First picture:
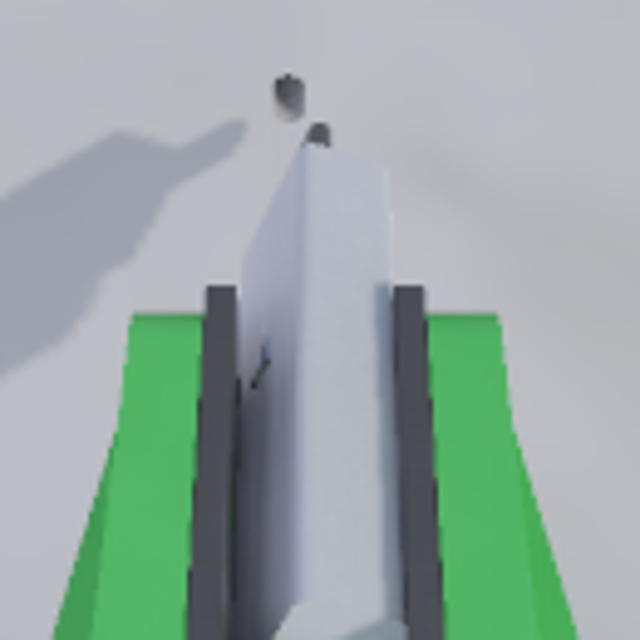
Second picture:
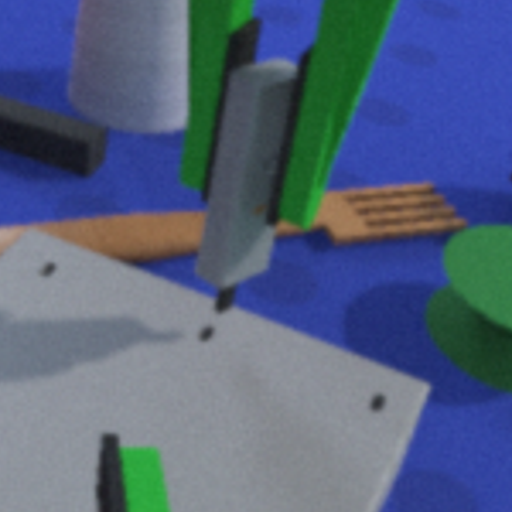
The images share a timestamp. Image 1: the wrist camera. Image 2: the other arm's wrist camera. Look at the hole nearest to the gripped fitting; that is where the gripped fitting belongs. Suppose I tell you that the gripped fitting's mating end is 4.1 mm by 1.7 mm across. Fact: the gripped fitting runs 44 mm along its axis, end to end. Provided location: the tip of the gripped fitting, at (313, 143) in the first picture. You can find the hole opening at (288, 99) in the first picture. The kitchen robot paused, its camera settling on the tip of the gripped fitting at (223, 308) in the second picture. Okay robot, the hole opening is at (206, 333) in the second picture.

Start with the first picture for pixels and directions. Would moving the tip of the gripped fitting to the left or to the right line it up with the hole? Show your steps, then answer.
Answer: Tip at (313, 143), hole at (288, 99)
Gap along the axis ≈ 5.7 mm
Pushed straight in, it lands at (313, 88)
Its miss has a component of 24.8 px to the right
Scale that way ≈ 13.92 px/mm
Offset = 24.8 / 13.92 = 1.8 mm
Final answer: left
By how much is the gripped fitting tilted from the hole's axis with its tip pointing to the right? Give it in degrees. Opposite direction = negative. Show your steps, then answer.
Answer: Tip at (313, 143)
30 mm back along its center line: (313, 475)
If it were straight, that would be at (312, 497)
The difference has a component of 0.4 px to the right
At about 17.06 px/mm, that's 0.4 / 17.06 = 0.0 mm
Its rear end leans asin(0.0 / 30) = 0° that way
Final answer: 0
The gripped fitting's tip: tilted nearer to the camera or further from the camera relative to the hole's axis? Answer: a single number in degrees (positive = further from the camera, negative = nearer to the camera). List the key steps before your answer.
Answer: Tip at (313, 143)
30 mm back along its center line: (313, 475)
If it were straight, that would be at (312, 497)
The difference has a component of 21.4 px nearer to the camera
At about 10.4 px/mm, that's 21.4 / 10.4 = 2.1 mm
Its rear end leans asin(2.1 / 30) = 4° that way, so its tip points further from the camera
Final answer: 4
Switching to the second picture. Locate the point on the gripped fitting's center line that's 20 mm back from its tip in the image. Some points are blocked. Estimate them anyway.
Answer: (244, 208)
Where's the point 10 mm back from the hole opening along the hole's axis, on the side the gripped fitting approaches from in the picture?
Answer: (214, 287)
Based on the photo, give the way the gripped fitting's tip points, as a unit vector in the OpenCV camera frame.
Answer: [-0.06, 0.81, 0.58]
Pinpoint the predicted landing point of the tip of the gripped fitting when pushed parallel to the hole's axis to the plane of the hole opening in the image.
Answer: (218, 333)
